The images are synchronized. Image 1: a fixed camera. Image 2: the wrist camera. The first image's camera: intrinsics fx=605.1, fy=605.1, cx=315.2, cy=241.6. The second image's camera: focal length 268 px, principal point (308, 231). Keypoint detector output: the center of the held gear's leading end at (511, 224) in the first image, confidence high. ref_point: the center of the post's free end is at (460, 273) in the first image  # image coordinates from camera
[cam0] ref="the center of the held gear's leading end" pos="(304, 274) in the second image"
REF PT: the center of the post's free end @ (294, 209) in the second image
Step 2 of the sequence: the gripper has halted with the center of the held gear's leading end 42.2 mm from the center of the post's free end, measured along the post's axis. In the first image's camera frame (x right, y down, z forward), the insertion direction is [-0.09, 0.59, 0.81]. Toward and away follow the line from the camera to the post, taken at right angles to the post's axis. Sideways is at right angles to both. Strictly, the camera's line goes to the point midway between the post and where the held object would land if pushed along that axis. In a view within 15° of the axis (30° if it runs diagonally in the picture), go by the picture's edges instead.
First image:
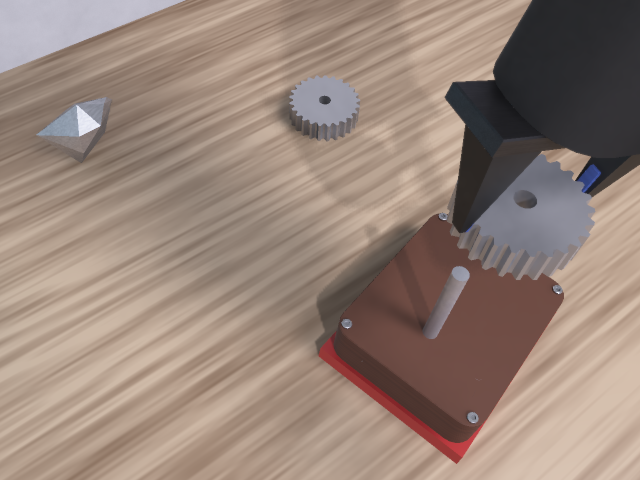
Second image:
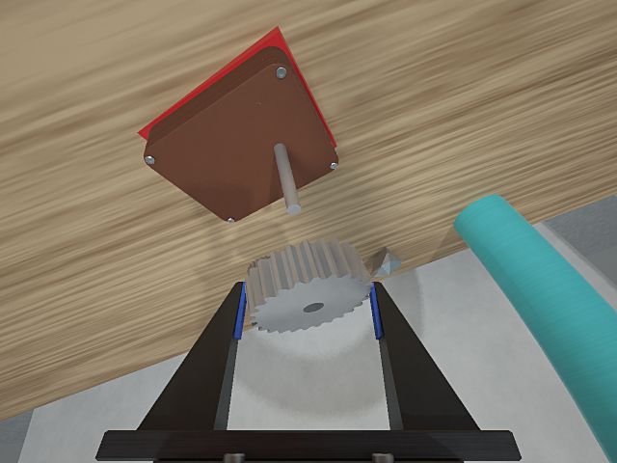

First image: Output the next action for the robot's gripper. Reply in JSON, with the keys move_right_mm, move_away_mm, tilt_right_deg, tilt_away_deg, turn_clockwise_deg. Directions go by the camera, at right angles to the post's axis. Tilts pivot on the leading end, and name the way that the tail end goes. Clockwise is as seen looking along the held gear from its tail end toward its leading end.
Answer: {"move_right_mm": -7.9, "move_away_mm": 1.7, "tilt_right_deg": 1, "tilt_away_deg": 3, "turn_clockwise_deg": 0}
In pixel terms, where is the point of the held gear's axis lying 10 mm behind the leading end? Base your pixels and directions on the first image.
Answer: (521, 207)
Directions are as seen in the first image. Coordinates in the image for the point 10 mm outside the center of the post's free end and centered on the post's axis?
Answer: (467, 260)
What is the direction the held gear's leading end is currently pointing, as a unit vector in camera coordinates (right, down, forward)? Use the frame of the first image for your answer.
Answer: [-0.05, 0.56, 0.82]
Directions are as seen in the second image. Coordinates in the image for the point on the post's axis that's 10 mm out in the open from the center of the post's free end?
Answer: (297, 224)
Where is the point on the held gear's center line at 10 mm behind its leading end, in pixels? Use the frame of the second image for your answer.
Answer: (310, 296)
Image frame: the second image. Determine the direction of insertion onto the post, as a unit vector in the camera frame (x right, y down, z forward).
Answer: [-0.20, -0.78, 0.59]
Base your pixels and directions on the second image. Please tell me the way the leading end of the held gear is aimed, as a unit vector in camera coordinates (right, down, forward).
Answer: [-0.25, -0.77, 0.59]
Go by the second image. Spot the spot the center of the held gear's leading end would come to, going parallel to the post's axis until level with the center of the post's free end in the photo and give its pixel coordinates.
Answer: (287, 200)
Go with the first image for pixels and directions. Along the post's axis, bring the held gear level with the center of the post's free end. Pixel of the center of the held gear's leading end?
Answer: (476, 285)
